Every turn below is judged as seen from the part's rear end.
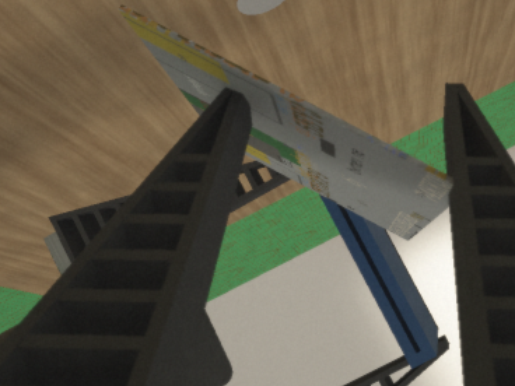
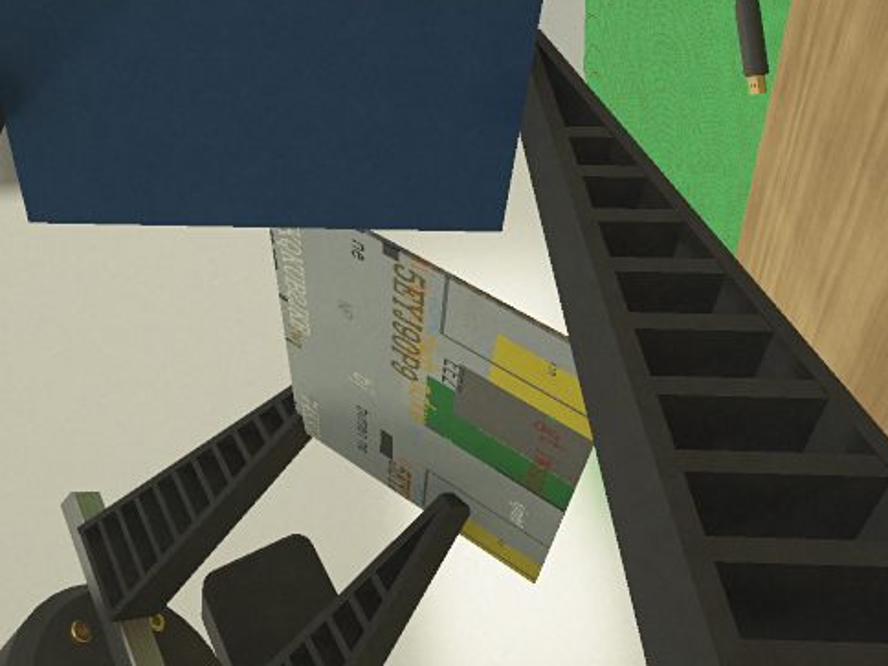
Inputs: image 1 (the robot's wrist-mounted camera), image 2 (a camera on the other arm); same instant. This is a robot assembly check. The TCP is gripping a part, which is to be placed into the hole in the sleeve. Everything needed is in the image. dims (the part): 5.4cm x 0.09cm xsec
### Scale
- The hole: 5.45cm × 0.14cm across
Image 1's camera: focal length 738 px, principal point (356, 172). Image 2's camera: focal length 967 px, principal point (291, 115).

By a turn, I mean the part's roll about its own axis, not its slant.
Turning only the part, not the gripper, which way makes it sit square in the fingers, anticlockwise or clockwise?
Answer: Anticlockwise

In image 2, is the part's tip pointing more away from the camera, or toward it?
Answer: Toward

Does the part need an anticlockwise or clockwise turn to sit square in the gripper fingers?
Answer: Anticlockwise
